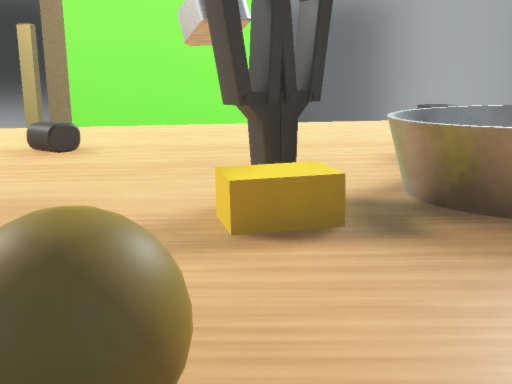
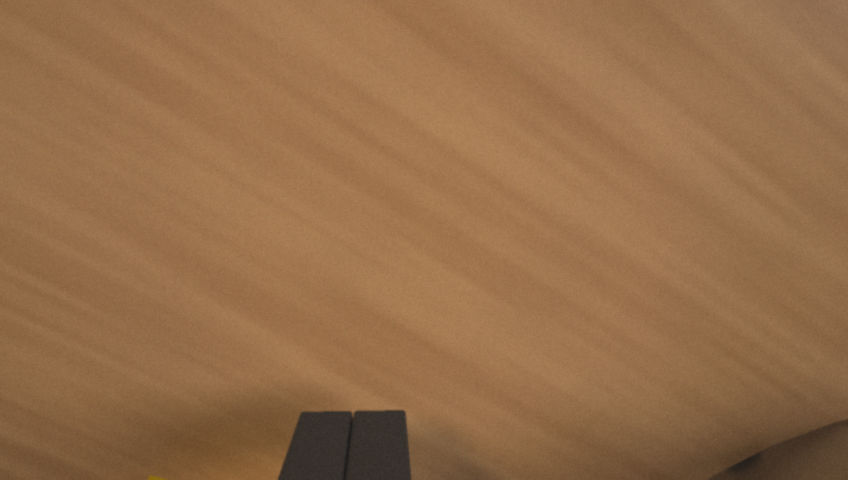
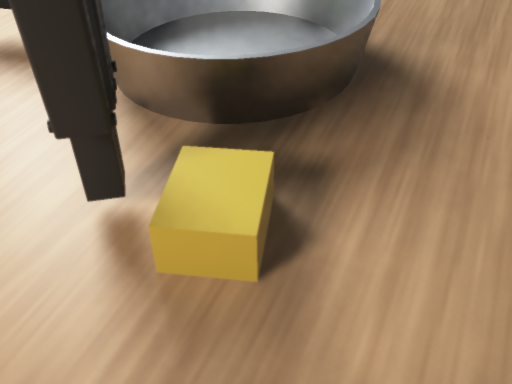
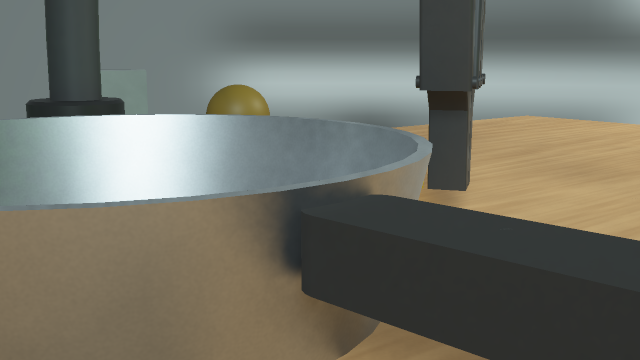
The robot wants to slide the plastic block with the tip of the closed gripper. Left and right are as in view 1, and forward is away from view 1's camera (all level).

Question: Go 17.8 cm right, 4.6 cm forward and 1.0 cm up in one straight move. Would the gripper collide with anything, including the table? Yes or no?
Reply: Yes
